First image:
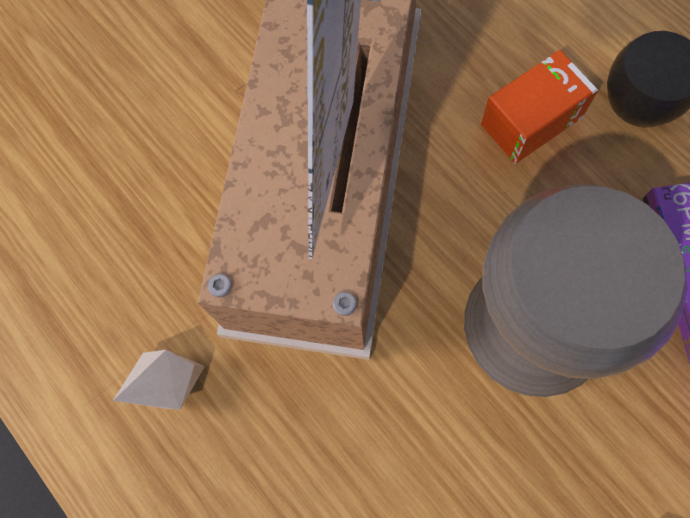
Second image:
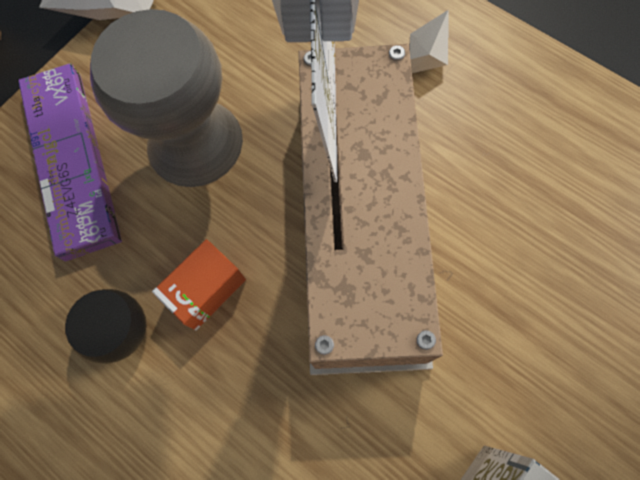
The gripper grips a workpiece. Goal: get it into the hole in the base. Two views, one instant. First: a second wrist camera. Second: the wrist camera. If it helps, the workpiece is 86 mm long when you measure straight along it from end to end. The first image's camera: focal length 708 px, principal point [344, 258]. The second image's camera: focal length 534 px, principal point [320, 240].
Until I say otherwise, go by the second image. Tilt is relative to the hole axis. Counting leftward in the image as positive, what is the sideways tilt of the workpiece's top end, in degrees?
3°

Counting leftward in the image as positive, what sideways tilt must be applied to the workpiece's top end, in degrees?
-3°

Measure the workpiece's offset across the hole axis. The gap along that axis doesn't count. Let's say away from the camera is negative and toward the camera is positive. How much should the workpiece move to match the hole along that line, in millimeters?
+23 mm

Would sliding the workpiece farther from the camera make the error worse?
Yes

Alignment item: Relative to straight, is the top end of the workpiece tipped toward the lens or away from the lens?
The top end is tipped 12° toward the lens.

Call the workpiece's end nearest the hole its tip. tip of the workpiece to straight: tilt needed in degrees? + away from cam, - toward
-12°

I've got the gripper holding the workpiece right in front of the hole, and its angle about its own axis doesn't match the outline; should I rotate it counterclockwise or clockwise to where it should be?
Rotate it 3° counterclockwise.

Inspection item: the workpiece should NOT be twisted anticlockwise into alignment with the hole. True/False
False

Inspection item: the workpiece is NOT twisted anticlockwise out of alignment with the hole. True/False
True

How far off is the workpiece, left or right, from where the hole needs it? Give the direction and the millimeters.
1 mm right

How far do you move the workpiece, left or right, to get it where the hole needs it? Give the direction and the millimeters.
1 mm left

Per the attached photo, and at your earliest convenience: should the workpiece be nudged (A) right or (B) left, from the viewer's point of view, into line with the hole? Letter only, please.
B
